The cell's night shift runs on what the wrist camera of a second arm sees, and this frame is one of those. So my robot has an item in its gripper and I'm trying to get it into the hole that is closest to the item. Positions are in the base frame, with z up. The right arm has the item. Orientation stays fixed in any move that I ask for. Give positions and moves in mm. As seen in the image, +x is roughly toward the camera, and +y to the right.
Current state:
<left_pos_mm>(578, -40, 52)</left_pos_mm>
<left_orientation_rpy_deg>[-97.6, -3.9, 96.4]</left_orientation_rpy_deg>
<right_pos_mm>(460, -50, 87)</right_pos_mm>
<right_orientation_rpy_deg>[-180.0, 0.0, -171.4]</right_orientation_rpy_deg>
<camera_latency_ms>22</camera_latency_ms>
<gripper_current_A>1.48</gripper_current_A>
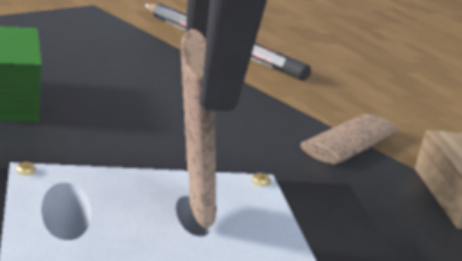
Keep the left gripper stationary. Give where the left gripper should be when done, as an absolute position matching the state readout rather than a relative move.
(578, -40, 52)

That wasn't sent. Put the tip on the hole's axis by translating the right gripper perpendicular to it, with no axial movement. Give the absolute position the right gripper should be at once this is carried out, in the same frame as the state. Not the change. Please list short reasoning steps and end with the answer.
Now at (460, -50, 87)
Move by (0, -2, 0)
x: 460 + 0 = 460
y: -50 - 2 = -52
z: 87 + 0 = 87
Answer: (460, -52, 87)
